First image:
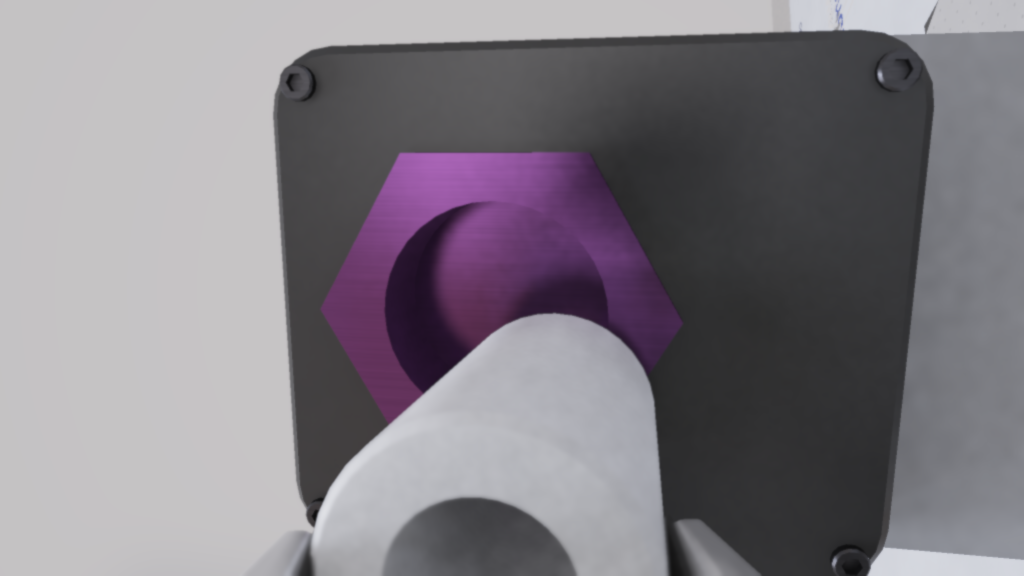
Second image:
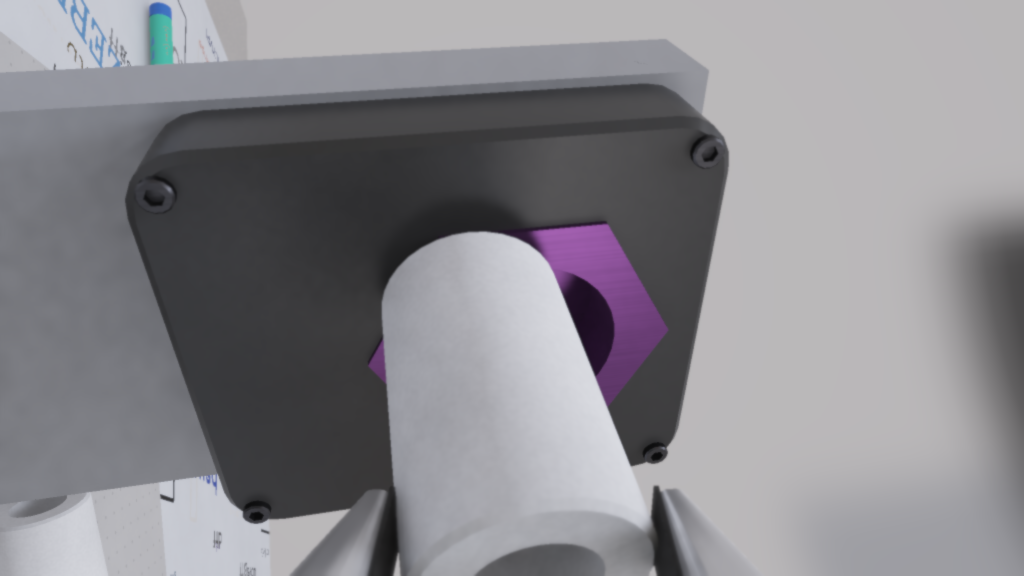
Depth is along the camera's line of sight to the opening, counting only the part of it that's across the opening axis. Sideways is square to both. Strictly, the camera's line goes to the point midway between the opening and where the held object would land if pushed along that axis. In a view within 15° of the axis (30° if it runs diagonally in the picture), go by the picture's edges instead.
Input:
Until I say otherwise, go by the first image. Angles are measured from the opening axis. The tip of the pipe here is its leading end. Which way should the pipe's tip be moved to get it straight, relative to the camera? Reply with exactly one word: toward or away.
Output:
toward

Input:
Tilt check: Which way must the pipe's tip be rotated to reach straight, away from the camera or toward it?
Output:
The tip must be rotated 3° toward the camera.

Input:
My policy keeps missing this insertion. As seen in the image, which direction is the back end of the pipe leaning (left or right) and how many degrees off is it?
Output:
Left, 2 degrees

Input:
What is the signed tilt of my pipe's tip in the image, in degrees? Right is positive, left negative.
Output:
2°

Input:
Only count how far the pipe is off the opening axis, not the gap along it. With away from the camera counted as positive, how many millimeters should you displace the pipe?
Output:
-7.1 mm

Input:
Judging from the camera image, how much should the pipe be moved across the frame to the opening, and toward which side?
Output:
14.7 mm toward the left
